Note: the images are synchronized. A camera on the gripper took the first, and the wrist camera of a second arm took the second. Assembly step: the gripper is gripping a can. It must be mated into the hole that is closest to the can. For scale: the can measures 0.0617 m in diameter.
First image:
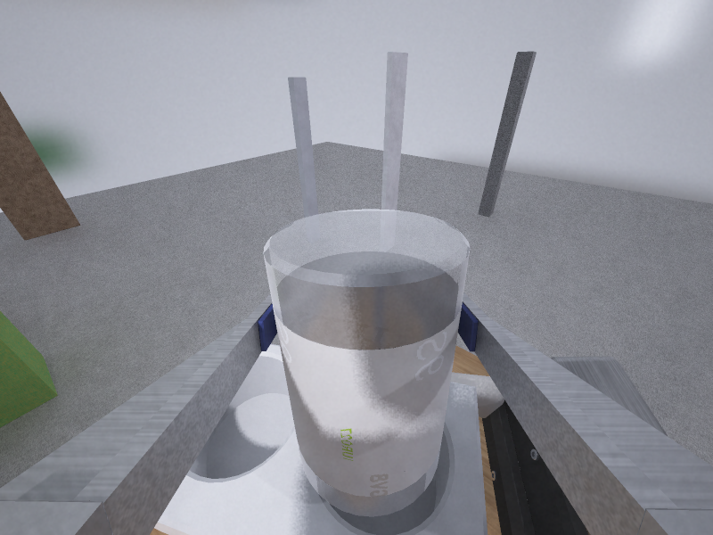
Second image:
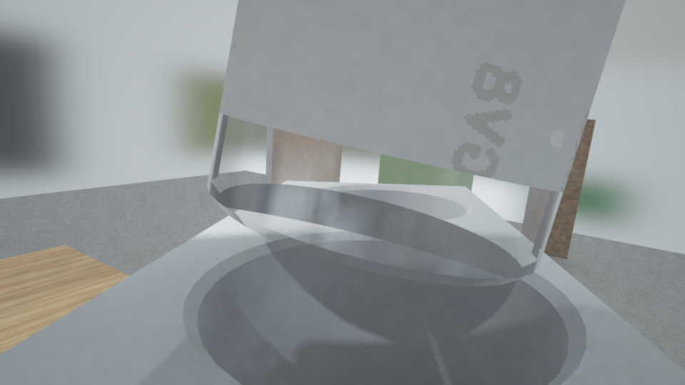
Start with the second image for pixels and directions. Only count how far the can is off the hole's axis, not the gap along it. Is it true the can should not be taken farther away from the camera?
Yes

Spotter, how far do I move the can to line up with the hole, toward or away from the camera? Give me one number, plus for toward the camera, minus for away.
+6 mm

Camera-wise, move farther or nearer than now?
Nearer

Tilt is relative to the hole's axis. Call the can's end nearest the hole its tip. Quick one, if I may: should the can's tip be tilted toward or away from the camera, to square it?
Away

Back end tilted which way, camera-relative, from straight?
Away from the camera.

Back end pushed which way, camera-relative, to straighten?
Toward the camera.

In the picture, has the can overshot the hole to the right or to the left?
It has overshot to the left.

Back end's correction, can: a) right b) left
b
